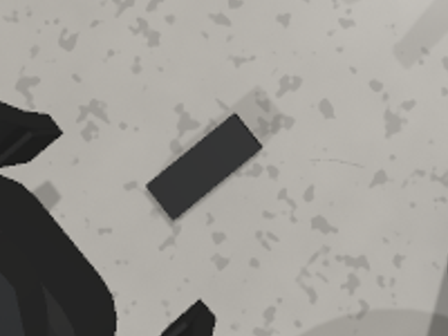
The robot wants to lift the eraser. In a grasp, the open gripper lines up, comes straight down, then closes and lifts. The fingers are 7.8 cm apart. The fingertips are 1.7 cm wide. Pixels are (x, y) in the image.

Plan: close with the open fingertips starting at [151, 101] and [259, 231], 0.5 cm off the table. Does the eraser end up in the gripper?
Yes
